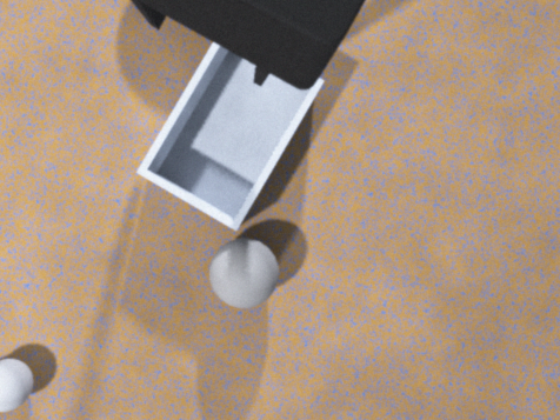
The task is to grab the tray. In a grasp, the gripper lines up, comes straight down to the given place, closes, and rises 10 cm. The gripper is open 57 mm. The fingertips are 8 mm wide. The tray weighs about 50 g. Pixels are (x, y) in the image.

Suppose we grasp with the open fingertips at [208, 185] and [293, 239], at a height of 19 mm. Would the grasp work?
Yes.
